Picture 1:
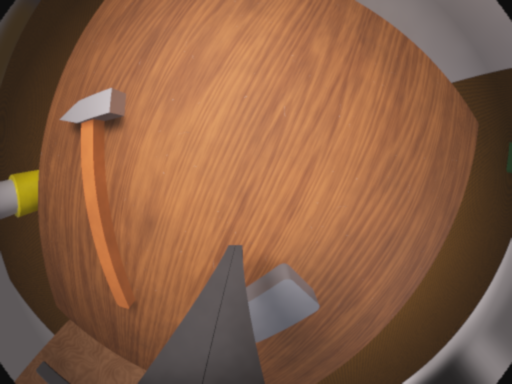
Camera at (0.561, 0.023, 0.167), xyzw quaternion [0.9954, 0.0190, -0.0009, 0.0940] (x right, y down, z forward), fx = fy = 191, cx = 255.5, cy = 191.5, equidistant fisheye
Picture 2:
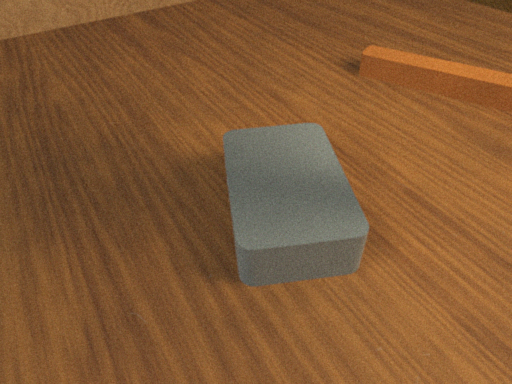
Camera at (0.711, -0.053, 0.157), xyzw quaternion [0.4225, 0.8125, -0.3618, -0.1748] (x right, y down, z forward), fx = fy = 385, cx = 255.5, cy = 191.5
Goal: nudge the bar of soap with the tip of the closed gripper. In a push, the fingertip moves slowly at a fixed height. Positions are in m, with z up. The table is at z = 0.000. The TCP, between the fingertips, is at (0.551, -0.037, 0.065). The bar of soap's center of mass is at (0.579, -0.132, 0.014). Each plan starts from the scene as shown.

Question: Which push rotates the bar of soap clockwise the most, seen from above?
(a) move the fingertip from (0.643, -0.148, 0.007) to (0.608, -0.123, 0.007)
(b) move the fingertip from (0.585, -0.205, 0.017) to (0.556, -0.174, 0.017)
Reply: (b)

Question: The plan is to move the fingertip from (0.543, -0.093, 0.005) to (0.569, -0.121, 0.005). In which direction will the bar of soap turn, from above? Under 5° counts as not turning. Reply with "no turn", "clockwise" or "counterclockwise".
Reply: no turn

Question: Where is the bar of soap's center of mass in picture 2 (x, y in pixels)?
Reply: (285, 194)

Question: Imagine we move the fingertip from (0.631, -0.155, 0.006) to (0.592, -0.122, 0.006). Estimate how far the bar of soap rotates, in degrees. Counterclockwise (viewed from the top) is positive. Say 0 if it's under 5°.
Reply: 29

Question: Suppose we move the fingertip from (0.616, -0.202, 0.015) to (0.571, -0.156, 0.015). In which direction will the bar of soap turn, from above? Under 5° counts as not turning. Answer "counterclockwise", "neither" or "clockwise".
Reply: clockwise
